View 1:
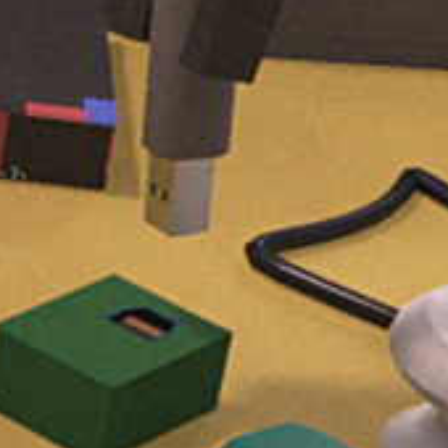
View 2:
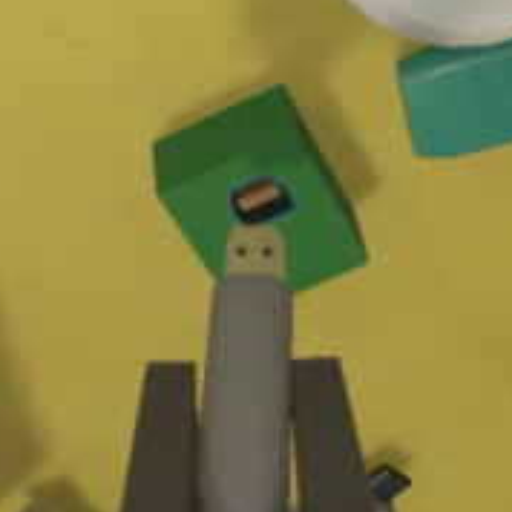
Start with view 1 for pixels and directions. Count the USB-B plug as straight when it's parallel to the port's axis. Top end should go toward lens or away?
toward
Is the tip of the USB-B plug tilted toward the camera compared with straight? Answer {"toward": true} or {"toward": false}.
{"toward": true}
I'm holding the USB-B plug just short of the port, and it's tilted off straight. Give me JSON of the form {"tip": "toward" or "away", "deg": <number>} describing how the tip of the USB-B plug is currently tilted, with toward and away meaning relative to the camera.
{"tip": "toward", "deg": 7}
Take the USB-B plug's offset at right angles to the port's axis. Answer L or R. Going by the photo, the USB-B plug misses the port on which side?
R
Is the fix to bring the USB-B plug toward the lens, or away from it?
Toward the lens, 4.1 mm.
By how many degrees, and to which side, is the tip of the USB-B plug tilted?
6° to the right
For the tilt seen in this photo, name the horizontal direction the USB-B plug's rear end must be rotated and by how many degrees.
Right, 6°
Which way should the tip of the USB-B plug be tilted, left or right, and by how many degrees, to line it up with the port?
Left, 6 degrees
